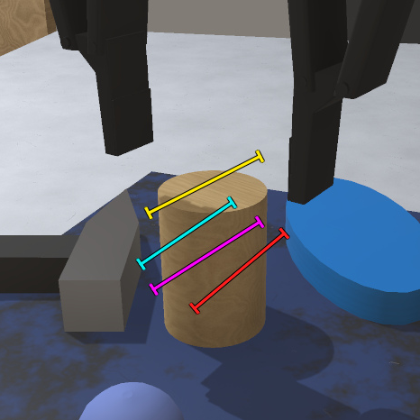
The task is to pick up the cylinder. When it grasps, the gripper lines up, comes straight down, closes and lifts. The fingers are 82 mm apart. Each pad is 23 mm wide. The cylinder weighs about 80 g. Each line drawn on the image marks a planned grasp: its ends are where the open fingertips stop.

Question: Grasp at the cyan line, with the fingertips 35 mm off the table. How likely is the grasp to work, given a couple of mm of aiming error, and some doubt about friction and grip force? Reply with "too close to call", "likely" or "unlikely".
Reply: unlikely
